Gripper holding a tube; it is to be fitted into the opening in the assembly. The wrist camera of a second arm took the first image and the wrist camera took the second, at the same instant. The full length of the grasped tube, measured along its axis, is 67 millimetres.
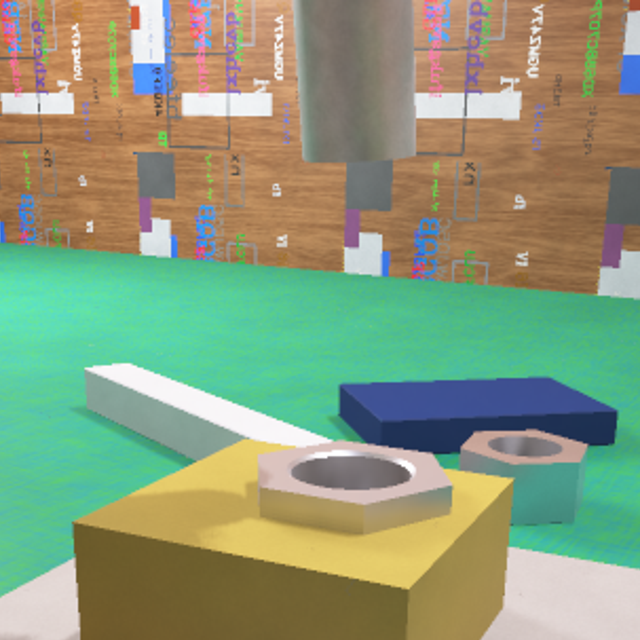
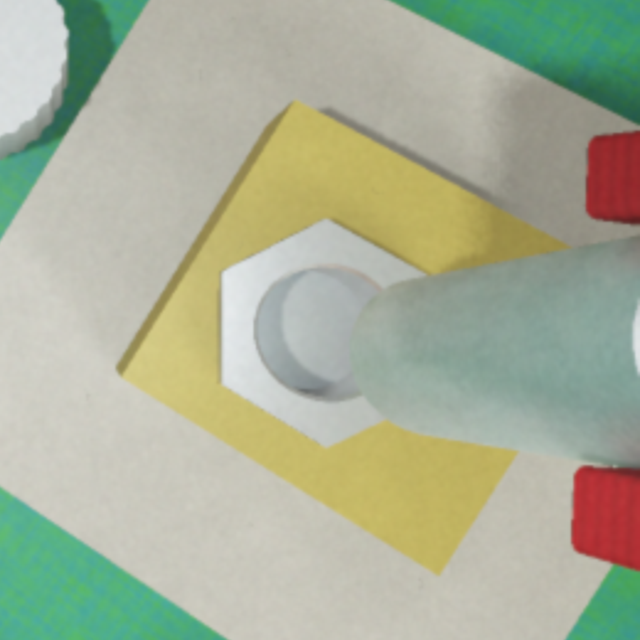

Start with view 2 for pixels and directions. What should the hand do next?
Swing the tube's tail end 5° left and 3° down in the image, pivoting on its tip. Move the tube 1.4 mm up in the image. Then slide it straight in.
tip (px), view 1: (359, 157)
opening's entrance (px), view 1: (351, 469)
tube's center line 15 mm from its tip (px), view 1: (355, 72)
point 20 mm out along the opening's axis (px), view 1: (353, 376)
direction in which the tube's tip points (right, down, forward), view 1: [0.05, 0.92, 0.40]
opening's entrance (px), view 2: (326, 332)
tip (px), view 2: (431, 355)
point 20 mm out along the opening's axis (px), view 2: (352, 335)
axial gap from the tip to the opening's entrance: 62.9 mm
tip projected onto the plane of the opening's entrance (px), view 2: (325, 339)
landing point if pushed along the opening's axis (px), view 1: (351, 467)

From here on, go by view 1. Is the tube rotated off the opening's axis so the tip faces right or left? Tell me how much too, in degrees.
4° right

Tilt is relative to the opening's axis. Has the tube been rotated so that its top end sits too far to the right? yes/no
no
